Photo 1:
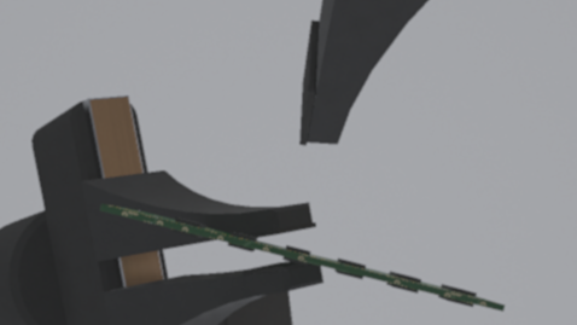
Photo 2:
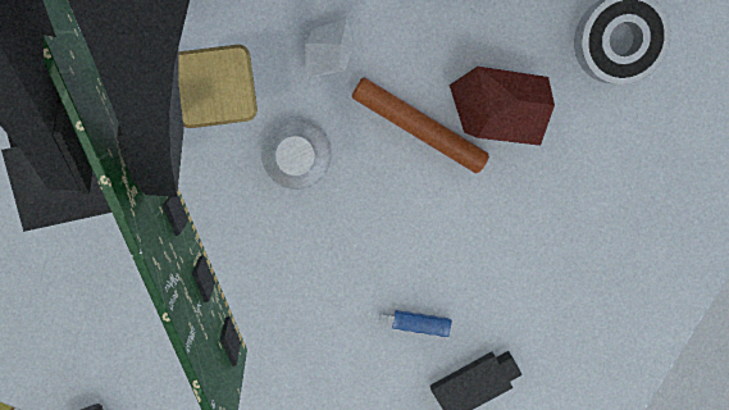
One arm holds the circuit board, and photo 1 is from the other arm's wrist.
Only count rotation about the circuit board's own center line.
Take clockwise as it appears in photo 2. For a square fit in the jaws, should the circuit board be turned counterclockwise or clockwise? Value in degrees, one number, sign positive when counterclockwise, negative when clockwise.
-25
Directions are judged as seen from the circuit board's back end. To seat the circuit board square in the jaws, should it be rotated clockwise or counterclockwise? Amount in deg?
25° clockwise
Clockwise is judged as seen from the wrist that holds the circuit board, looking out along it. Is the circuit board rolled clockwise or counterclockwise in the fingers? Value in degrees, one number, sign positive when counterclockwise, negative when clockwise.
25
